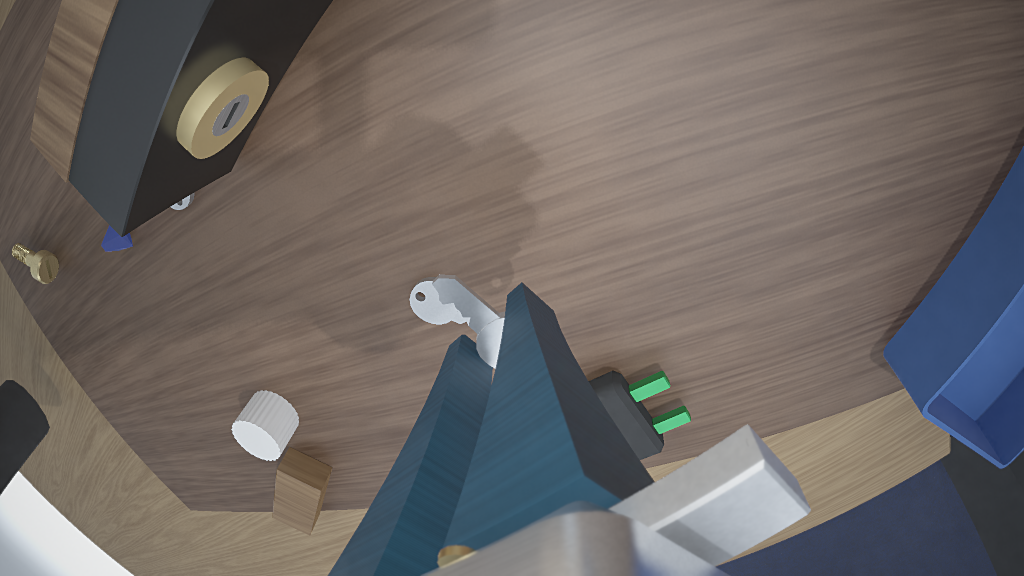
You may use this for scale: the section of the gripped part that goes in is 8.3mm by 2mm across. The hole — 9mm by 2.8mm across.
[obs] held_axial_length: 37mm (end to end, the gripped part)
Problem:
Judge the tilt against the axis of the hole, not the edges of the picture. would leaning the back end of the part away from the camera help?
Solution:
no

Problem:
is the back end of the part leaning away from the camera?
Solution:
yes

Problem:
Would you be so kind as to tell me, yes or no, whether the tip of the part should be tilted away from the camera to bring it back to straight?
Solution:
Yes

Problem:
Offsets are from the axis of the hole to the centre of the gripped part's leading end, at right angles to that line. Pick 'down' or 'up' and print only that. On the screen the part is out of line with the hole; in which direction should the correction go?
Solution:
down

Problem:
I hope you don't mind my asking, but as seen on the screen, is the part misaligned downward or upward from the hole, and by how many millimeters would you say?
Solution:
Upward, 2 mm

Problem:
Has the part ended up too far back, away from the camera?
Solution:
No

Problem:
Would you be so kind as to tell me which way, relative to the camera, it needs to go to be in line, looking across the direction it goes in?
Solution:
Away from the camera

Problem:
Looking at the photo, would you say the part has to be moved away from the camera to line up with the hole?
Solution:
Yes
